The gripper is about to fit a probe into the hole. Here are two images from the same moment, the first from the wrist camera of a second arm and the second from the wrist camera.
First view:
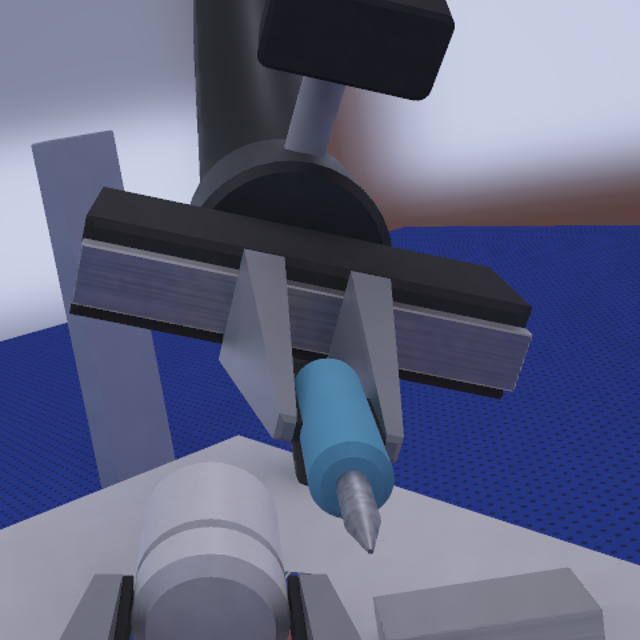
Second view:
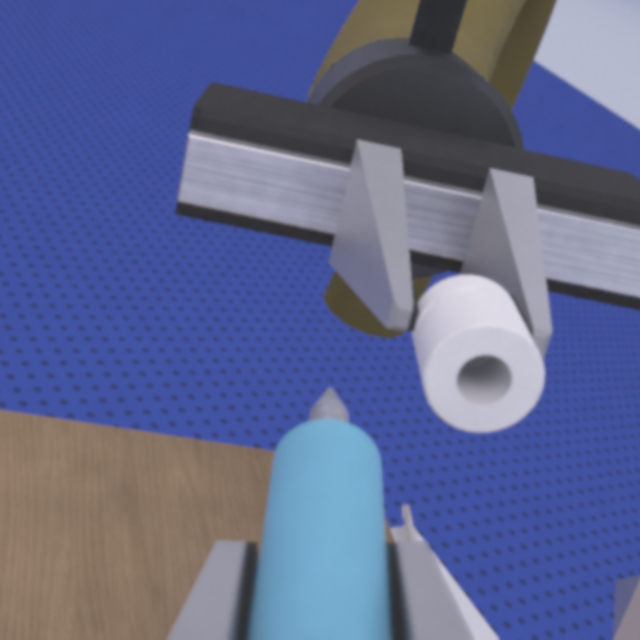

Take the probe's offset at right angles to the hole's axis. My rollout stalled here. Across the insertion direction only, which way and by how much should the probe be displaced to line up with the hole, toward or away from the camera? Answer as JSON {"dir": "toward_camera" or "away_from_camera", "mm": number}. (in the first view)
{"dir": "toward_camera", "mm": 10}
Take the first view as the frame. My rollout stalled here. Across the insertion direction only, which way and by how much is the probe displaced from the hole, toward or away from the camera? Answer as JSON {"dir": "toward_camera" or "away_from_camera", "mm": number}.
{"dir": "away_from_camera", "mm": 10}
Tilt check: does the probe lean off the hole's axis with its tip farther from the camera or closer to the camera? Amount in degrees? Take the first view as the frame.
2° closer
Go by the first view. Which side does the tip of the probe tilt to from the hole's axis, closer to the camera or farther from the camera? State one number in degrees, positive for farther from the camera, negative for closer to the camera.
-2
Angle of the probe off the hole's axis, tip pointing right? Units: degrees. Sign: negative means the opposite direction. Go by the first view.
-1
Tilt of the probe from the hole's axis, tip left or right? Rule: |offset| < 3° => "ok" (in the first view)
ok
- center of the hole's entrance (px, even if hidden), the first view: x=210, y=520
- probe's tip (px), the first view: x=370, y=551
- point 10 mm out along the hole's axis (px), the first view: x=210, y=485
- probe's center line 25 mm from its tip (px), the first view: x=349, y=474
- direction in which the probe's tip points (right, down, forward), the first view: [-0.02, 0.28, -0.96]
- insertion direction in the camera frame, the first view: [0.00, 0.31, -0.95]
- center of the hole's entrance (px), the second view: x=484, y=380
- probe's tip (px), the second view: x=330, y=390
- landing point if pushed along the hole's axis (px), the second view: x=330, y=385
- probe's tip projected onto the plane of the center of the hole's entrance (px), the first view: x=372, y=557
